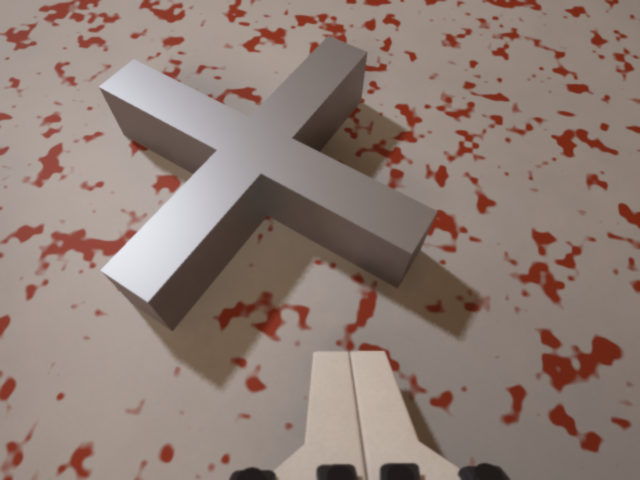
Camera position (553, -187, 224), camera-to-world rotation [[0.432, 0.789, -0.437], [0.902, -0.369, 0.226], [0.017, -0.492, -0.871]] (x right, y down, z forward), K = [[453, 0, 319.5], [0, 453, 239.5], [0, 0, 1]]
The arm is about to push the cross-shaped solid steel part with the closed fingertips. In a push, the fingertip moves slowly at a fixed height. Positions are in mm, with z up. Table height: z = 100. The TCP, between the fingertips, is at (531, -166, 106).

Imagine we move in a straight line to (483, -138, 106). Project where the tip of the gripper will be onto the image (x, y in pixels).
(356, 194)

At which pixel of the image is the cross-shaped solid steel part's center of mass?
(258, 167)

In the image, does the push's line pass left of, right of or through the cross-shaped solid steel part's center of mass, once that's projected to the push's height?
Right of it

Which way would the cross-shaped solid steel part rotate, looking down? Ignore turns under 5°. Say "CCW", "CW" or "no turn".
CCW

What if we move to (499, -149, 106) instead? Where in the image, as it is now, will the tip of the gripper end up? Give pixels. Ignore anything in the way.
(350, 245)
